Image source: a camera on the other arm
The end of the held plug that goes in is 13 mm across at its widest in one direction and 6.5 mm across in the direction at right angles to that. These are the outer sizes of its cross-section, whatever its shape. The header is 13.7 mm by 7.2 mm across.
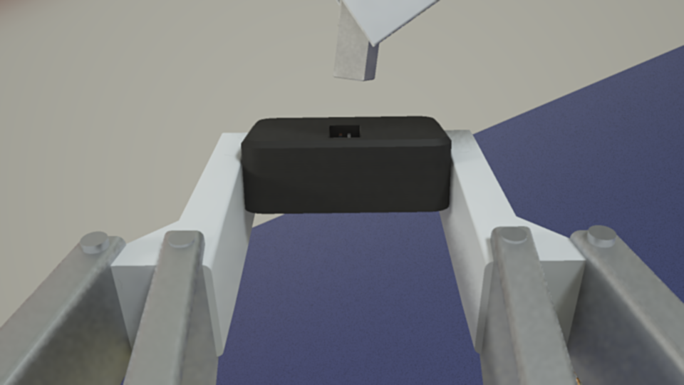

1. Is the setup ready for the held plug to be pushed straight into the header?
Not yet. Tilt the held plug's rear end 8° left and 4° toward the camera, pivoting on its tip. Turn it 13° counterclockwise, as seen from its rear end. Shift the held plug 2.3 mm left and 4.0 mm away from the camera. Then guide it straight in.
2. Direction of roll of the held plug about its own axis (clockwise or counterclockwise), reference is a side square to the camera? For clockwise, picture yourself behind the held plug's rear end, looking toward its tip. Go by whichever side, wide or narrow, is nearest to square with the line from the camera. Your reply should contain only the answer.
Clockwise
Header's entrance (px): [344, 131]
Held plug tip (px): [354, 78]
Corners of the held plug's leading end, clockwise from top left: [332, 77], [346, 76], [374, 80], [363, 81]
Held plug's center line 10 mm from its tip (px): [360, 31]
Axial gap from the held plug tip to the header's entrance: 12.3 mm
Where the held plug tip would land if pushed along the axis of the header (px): [355, 134]
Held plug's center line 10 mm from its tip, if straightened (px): [354, 30]
